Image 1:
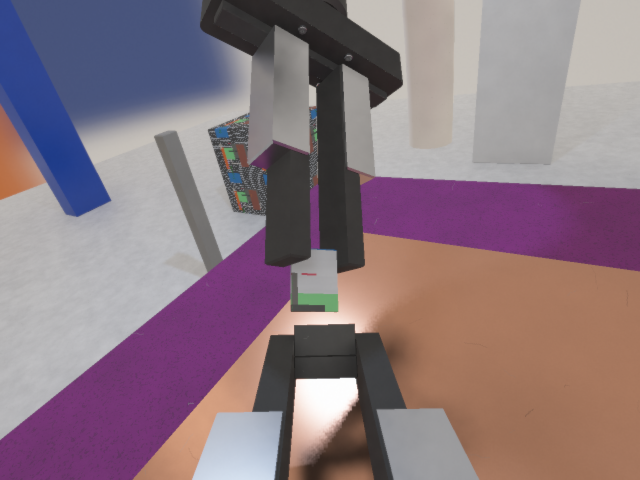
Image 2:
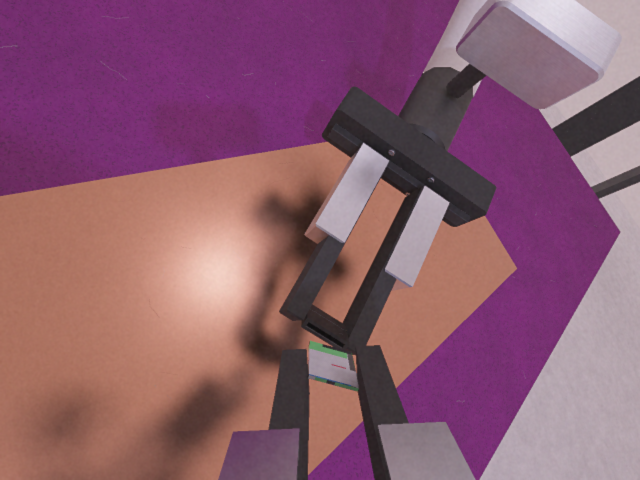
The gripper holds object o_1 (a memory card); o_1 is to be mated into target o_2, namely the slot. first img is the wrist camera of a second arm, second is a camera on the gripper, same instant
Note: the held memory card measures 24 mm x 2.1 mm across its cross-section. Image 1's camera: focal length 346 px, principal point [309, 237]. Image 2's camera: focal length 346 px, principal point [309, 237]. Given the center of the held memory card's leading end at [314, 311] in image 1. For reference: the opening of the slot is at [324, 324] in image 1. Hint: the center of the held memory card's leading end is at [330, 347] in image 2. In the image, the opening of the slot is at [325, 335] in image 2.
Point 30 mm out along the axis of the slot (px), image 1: [322, 263]
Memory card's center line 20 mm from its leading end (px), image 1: [314, 271]
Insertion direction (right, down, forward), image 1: [0.02, 0.96, -0.29]
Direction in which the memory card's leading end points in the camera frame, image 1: [0.01, 0.96, -0.29]
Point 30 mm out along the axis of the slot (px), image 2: [327, 365]
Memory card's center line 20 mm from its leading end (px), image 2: [332, 368]
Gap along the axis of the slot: 6.3 mm
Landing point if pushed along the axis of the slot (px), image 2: [329, 342]
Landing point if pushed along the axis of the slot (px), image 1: [315, 325]
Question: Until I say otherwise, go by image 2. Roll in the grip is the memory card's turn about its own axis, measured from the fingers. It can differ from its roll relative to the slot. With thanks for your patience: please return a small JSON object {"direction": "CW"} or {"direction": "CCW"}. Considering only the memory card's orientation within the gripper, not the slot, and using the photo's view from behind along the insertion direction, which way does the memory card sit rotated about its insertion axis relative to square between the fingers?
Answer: {"direction": "CW"}
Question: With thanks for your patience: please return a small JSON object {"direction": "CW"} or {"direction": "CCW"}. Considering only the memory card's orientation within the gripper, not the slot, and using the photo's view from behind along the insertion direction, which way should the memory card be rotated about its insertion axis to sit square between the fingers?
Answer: {"direction": "CCW"}
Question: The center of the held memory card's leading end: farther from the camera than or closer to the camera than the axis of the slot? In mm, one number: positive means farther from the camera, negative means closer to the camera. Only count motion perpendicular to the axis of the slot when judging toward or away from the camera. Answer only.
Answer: +4.3
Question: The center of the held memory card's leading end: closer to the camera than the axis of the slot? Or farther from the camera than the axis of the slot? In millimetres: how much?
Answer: 4.3 mm farther
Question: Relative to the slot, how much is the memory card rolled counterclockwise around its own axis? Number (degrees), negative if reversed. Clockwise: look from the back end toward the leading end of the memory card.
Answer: +17
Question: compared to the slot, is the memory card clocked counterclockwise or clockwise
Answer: counterclockwise
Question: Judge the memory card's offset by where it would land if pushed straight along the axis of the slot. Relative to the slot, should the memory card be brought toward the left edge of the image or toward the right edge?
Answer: It should be brought toward the left edge.
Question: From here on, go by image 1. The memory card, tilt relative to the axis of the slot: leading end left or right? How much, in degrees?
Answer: 1° left
